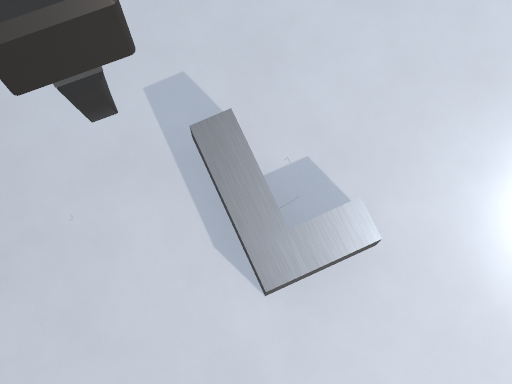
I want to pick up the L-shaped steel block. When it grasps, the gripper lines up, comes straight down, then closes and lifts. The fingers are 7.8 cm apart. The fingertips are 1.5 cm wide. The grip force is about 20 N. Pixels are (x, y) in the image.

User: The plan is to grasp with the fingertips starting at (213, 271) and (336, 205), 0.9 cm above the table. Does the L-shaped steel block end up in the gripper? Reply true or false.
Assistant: false
